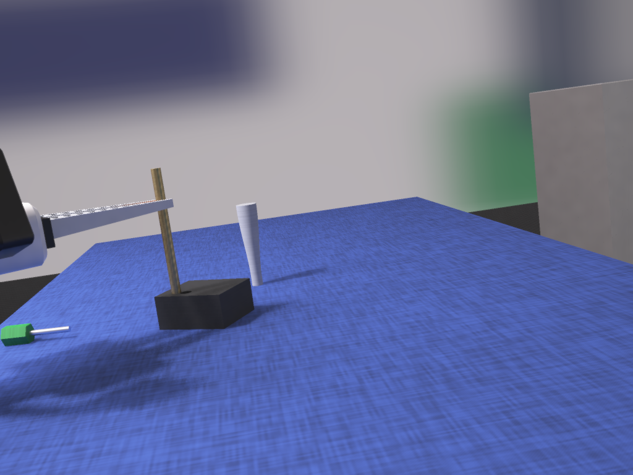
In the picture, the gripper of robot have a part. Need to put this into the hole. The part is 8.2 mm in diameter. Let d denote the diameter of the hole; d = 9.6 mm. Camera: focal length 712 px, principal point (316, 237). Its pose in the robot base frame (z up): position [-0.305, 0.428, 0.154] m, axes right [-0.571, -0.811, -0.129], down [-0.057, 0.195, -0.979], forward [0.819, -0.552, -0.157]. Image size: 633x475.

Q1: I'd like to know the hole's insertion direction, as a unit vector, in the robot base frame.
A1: [0.00, 0.00, -1.00]
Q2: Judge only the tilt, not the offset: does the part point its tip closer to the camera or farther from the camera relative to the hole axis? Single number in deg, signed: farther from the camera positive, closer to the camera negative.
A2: -2
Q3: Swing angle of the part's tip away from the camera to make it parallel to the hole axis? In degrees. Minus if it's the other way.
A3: 2
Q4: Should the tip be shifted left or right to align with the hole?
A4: Right
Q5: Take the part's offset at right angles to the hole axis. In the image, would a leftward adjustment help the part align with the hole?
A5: No
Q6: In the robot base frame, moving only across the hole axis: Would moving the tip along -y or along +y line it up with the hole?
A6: -y
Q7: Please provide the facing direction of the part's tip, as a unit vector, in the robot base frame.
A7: [-0.04, 0.01, -1.00]
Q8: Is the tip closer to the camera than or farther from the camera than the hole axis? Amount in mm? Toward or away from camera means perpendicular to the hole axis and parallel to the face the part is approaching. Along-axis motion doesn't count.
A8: Hard to tell from this view: somewhere between 5 mm closer and 12 mm farther. I'd look again from closer, or from another side.
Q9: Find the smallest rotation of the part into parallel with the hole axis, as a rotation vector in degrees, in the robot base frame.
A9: [-1, -2, 0]
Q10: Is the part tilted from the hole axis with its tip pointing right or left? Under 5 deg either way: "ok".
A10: ok
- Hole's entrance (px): (185, 292)
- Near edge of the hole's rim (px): (186, 293)
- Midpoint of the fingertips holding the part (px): (168, 202)
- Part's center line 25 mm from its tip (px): (171, 264)
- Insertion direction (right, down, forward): [0.13, 0.98, 0.16]
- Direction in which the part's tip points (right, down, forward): [0.14, 0.98, 0.12]
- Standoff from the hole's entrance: 0 mm
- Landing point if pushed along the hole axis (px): (176, 293)
